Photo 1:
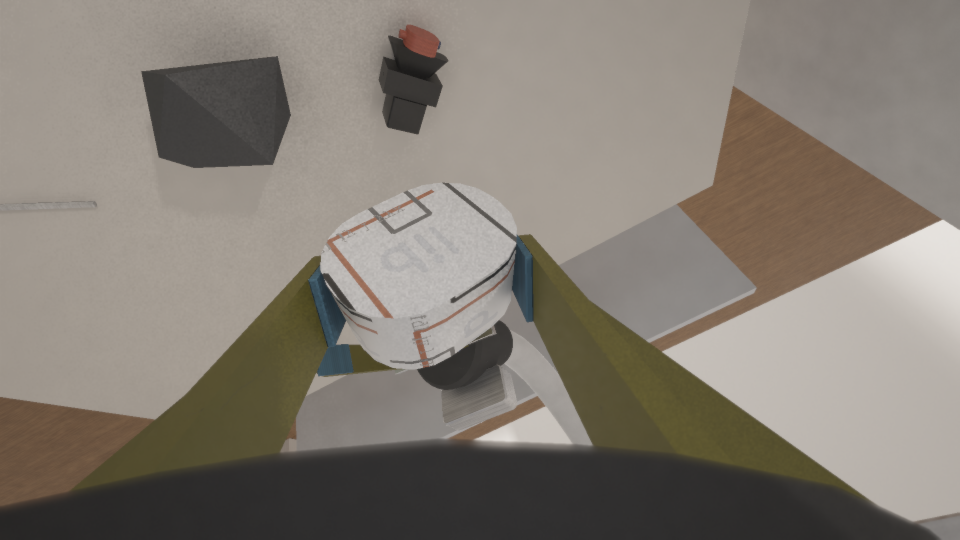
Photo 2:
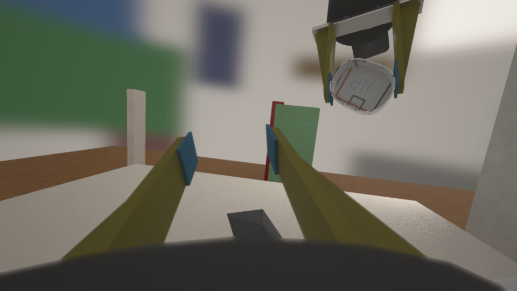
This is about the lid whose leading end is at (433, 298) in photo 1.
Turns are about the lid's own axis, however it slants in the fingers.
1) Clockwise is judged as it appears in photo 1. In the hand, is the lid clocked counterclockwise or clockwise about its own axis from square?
counterclockwise

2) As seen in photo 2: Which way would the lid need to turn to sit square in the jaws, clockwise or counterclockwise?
counterclockwise

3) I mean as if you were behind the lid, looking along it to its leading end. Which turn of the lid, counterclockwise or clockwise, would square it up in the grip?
clockwise
